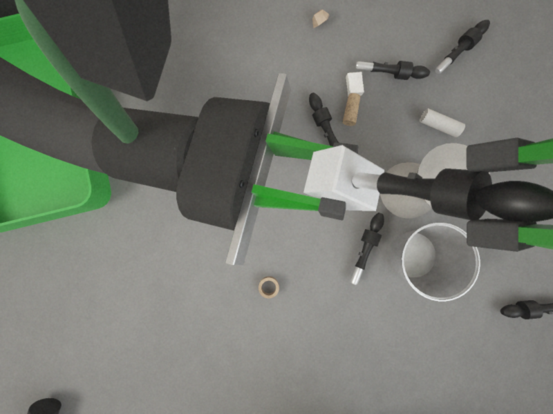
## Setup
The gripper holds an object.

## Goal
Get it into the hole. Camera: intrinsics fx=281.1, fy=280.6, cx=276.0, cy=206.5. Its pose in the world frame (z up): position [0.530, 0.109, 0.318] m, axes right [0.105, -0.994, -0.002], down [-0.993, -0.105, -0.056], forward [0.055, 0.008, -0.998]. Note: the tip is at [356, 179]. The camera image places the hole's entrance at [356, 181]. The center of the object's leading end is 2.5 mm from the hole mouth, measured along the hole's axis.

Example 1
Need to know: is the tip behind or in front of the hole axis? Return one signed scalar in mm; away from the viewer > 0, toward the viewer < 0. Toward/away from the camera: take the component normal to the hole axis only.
-3

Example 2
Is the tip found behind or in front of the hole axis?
in front

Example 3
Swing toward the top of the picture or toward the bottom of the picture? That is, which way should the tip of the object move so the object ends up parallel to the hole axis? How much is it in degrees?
10° down

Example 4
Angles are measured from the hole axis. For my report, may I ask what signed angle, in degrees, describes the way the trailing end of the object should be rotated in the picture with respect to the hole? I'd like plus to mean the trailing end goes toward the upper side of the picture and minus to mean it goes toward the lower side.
+10°

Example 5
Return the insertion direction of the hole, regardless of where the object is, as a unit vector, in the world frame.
[0.00, 0.54, -0.84]

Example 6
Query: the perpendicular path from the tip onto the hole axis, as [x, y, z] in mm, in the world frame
[-0.3, -3.0, -1.9]

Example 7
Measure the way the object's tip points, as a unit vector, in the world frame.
[0.17, 0.55, -0.82]

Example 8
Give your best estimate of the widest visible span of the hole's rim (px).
15

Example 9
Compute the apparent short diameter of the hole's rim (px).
10

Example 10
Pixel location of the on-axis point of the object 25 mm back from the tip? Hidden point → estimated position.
[396, 185]

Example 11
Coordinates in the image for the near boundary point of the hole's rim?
[351, 181]

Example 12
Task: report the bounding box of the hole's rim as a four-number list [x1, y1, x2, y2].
[351, 173, 362, 188]

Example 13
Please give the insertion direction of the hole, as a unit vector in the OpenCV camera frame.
[-0.53, -0.01, 0.84]

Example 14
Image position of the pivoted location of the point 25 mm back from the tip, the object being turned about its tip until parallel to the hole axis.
[397, 175]

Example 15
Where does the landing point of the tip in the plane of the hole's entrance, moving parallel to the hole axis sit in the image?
[352, 179]

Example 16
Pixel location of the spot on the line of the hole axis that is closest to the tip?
[360, 181]
